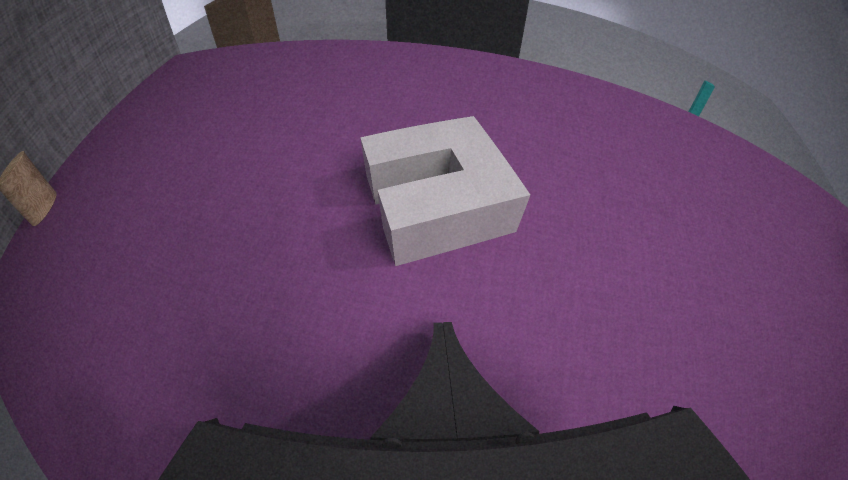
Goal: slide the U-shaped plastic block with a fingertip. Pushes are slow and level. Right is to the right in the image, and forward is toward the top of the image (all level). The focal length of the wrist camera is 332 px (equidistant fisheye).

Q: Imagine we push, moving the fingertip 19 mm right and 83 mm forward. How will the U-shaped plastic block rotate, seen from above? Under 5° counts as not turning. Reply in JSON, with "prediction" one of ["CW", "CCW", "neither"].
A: {"prediction": "CCW"}
